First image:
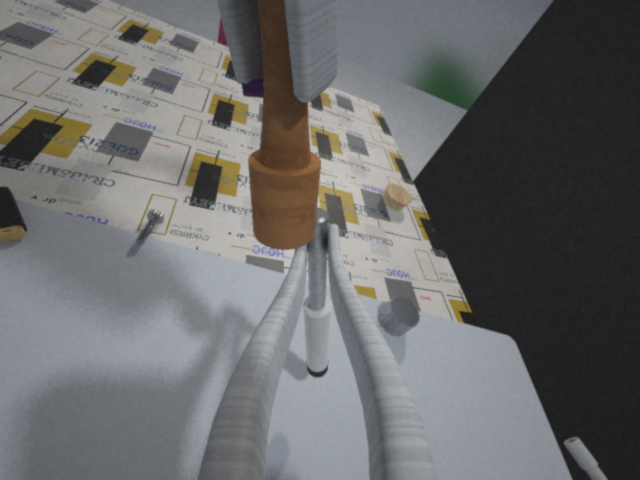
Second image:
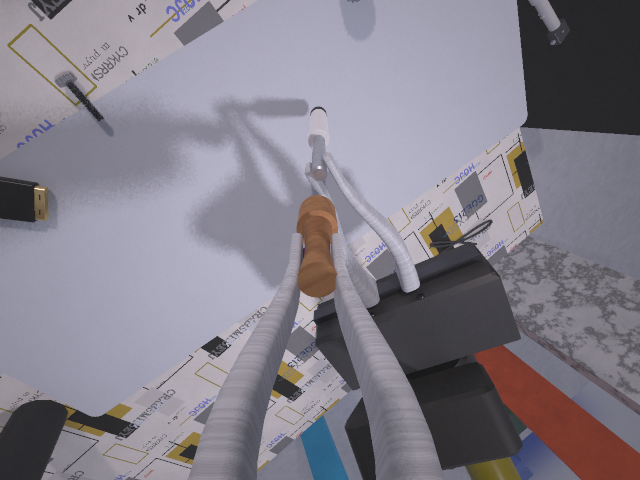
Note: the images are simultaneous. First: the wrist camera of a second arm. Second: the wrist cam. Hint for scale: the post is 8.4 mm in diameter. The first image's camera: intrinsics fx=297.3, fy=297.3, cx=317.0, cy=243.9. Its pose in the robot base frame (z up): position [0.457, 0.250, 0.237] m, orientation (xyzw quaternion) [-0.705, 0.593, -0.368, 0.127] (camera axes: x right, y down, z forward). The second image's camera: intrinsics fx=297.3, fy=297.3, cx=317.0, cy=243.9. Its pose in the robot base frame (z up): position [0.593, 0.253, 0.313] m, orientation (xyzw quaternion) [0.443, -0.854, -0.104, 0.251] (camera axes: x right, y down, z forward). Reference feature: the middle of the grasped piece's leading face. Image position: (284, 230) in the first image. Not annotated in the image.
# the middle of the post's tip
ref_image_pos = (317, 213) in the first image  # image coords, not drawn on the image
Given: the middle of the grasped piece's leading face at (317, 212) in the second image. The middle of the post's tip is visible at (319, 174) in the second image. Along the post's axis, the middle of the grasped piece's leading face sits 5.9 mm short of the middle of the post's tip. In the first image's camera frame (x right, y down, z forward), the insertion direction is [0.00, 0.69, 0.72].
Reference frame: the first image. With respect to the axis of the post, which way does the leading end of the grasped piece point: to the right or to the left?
Left
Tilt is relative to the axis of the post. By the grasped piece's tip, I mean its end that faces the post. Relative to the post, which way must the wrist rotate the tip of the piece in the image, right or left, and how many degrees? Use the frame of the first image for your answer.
Right, 5 degrees
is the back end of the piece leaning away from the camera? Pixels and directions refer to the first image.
yes
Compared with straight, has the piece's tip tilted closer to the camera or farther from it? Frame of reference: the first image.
Closer to the camera.
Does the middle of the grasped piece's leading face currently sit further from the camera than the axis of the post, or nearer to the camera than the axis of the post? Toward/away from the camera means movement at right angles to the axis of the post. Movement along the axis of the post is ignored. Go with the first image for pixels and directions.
Nearer
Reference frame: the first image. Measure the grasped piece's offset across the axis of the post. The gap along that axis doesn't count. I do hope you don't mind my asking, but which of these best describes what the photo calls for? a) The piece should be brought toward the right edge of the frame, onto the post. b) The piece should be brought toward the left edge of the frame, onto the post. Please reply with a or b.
a
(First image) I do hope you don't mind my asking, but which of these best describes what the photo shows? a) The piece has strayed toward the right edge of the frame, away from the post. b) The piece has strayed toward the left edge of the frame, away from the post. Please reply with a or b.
b
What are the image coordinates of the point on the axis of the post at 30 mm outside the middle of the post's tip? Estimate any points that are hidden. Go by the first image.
(317, 134)
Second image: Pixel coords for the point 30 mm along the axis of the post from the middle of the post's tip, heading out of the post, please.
(319, 200)
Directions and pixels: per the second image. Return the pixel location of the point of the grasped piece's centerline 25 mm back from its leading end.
(317, 231)
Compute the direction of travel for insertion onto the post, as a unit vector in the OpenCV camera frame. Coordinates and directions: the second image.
[0.00, -0.57, 0.82]
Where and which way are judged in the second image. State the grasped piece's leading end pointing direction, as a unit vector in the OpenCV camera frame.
[0.00, -0.44, 0.90]
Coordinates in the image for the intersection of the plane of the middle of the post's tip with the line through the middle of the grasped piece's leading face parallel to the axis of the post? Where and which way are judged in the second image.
(317, 207)
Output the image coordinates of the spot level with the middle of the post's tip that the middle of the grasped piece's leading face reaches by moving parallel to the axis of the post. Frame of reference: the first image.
(285, 243)
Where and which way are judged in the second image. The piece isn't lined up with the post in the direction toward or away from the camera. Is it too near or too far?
Too far
